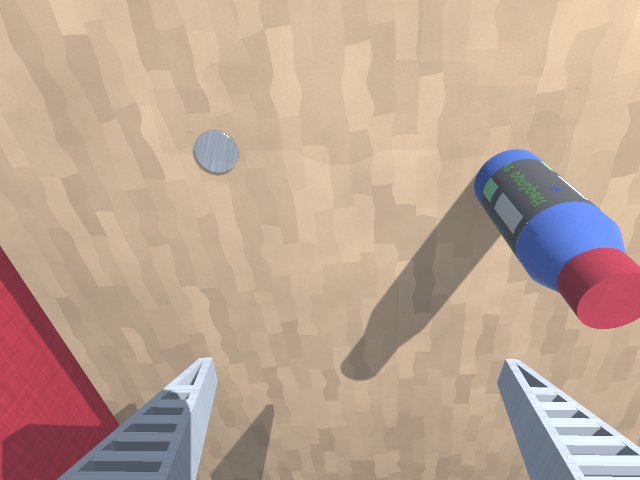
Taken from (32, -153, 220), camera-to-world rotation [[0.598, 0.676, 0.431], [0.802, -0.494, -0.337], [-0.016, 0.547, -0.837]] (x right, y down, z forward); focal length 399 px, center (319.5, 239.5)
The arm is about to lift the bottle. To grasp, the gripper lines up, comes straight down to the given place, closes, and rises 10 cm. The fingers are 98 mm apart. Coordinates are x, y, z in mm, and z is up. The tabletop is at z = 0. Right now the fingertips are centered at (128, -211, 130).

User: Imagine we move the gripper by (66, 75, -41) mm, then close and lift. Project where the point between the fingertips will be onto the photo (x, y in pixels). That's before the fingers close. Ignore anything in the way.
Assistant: (578, 308)

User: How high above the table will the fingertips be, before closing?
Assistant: 89 mm

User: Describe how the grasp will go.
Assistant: It slips out as the fingers close.

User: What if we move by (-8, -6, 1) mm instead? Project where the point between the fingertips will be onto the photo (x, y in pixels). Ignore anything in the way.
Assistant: (329, 366)

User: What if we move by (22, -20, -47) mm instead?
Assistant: (342, 330)
